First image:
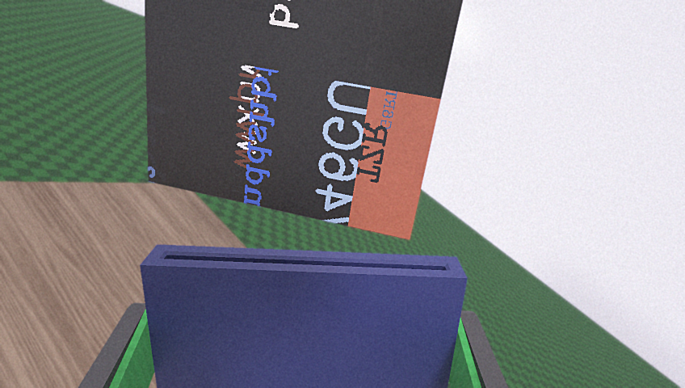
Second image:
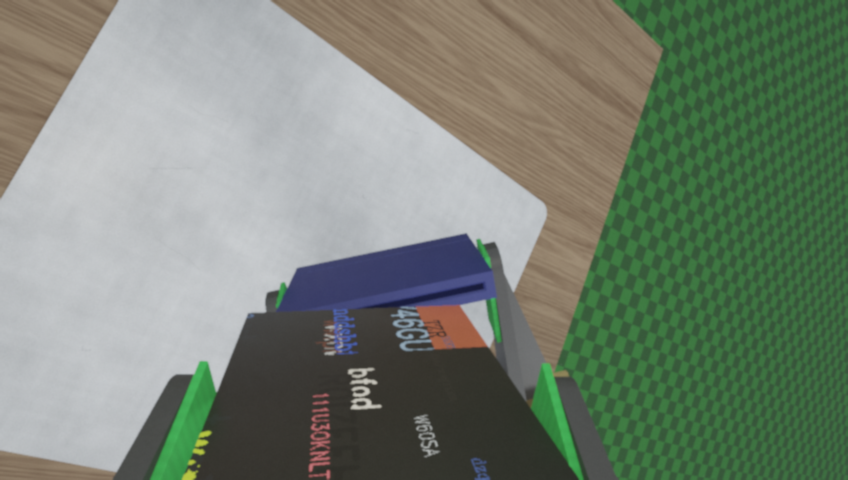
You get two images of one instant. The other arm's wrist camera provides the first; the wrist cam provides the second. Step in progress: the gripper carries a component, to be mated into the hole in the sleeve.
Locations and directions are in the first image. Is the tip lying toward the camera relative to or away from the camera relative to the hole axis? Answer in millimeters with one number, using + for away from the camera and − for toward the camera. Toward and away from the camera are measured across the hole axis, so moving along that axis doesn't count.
4.9

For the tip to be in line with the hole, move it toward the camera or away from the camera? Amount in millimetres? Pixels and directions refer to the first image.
4.9 mm toward

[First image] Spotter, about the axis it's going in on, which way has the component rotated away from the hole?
Clockwise

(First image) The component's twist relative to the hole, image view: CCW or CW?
CW

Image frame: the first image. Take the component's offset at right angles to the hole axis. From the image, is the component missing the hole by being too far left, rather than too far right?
Yes
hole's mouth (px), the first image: (306, 260)
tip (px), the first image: (273, 209)
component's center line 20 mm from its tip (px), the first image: (283, 108)
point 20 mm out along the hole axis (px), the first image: (309, 162)
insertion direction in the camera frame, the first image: [-0.05, 0.93, 0.36]
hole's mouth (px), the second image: (386, 306)
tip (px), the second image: (357, 310)
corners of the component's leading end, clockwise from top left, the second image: (254, 312), (454, 305), (454, 308), (254, 315)
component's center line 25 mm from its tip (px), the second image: (363, 351)
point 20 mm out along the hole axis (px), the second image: (388, 337)
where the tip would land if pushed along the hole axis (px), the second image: (358, 298)
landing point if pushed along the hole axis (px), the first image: (274, 248)
